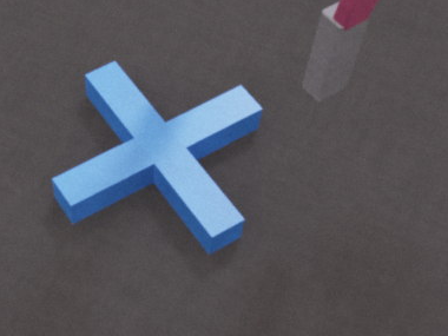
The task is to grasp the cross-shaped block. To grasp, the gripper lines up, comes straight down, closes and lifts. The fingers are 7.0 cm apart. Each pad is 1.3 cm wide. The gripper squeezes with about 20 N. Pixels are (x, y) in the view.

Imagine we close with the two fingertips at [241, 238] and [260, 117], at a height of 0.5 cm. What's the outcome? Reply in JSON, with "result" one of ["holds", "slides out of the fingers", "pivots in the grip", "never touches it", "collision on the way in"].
{"result": "collision on the way in"}
